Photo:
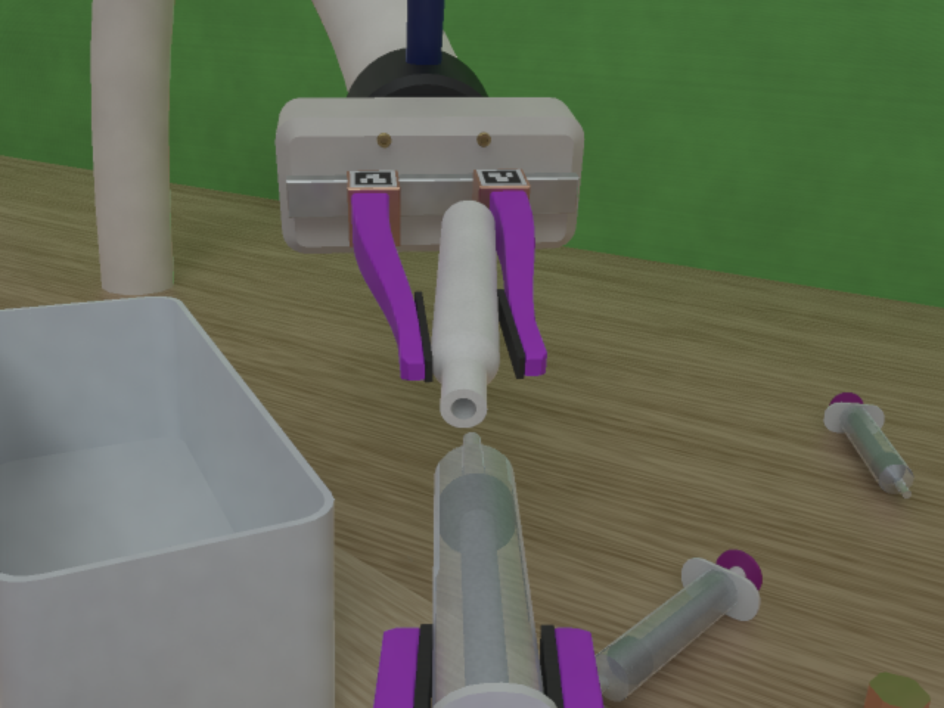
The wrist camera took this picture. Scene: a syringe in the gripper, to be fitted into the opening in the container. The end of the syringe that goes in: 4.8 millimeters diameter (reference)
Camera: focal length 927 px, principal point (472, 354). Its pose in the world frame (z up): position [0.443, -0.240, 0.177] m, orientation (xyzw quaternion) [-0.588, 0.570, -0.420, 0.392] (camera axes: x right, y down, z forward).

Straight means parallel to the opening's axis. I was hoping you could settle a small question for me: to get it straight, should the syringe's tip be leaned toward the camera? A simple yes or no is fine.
Yes

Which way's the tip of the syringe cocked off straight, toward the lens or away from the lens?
Away

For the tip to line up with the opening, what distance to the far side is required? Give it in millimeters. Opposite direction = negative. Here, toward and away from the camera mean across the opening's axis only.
0.0

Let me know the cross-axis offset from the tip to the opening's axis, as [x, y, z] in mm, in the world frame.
[0.0, 1.9, 0.0]

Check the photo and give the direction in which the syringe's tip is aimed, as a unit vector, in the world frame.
[1.00, 0.03, 0.08]

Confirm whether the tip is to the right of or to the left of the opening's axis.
right

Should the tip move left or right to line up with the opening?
left

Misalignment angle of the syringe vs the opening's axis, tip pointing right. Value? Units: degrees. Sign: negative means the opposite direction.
-2

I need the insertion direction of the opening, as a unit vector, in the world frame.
[0.98, 0.00, 0.19]
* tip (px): (471, 439)
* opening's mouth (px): (463, 408)
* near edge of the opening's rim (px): (463, 398)
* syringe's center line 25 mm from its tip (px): (475, 505)
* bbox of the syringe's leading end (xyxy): [463, 432, 480, 447]
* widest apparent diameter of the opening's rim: 26 px
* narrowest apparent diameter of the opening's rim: 21 px
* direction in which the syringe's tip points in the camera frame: [-0.03, -0.41, 0.91]

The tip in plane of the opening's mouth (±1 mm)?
no
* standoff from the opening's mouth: 11.8 mm
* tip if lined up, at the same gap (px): (462, 439)
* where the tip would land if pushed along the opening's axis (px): (472, 409)
